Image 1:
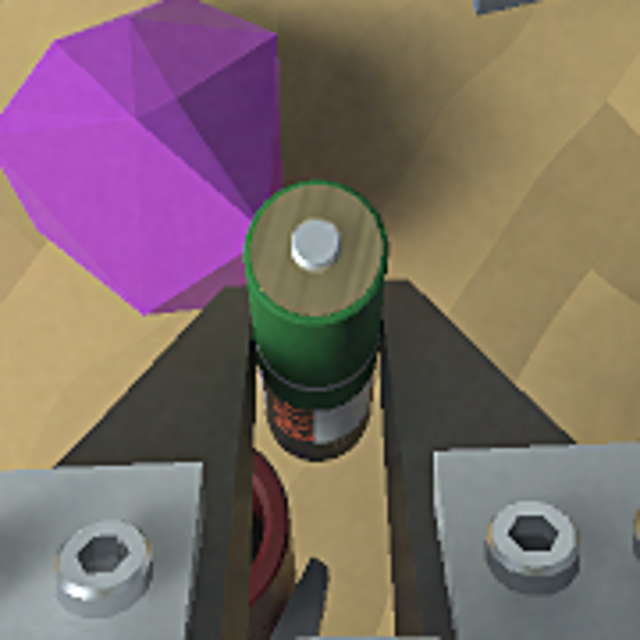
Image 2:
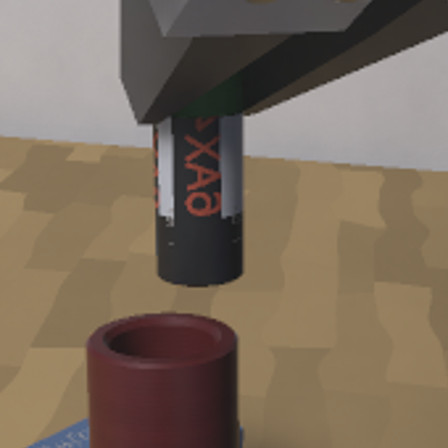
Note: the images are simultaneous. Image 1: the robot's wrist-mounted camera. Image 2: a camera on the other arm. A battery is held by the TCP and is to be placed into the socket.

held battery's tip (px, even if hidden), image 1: (318, 404)
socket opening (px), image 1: (204, 525)
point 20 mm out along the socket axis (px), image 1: (187, 481)
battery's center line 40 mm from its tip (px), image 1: (316, 266)
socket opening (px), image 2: (162, 336)
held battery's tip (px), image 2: (200, 275)
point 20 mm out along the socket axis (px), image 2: (158, 150)
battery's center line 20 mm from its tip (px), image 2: (197, 109)
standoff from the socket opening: 2 mm
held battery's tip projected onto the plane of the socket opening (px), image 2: (200, 295)
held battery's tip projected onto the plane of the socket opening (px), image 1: (318, 410)

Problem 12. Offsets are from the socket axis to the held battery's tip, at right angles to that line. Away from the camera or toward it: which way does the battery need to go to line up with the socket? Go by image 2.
toward

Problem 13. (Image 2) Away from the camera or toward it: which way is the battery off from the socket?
away

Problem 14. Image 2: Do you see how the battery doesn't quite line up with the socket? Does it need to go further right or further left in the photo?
It needs to go further left.

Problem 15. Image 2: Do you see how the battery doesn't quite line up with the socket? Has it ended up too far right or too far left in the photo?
It's ended up too far right.
